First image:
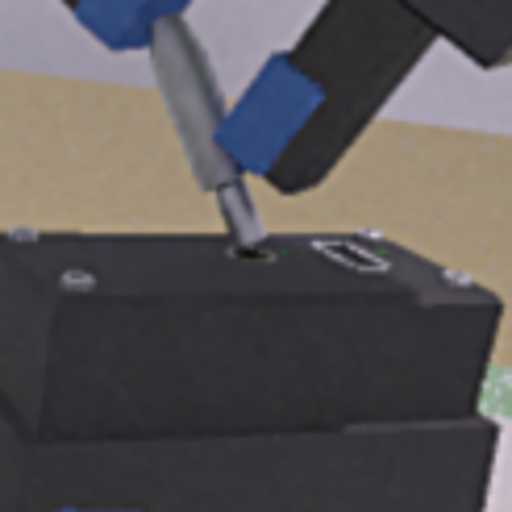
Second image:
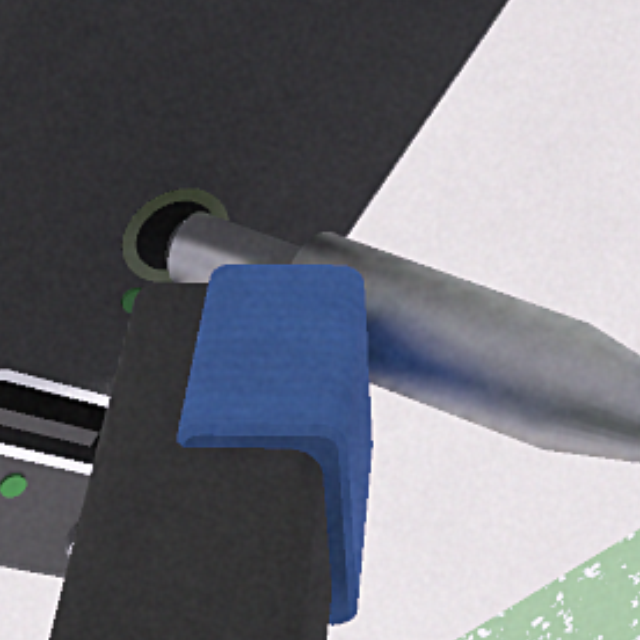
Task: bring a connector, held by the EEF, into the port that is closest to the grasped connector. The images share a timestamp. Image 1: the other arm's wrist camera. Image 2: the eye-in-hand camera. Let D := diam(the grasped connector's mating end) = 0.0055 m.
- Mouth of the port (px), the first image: (251, 254)
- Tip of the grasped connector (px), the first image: (252, 247)
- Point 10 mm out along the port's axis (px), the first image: (262, 192)
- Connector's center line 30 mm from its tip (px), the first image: (182, 69)
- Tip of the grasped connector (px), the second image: (182, 244)
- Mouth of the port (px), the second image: (175, 235)
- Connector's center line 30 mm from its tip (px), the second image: (551, 380)
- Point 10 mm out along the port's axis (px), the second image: (226, 315)
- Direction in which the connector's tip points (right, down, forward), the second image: [-0.88, -0.29, 0.38]
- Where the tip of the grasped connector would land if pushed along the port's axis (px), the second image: (176, 235)
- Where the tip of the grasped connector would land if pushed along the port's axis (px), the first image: (251, 254)
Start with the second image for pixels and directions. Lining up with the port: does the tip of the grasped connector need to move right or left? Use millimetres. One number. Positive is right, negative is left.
0.0
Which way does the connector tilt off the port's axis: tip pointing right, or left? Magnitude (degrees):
Left, 31°
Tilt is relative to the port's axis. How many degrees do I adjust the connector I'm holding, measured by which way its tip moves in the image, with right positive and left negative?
31°
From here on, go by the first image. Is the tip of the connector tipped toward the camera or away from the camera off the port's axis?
Toward
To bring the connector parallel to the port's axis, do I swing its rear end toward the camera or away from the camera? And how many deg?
Toward, 13°
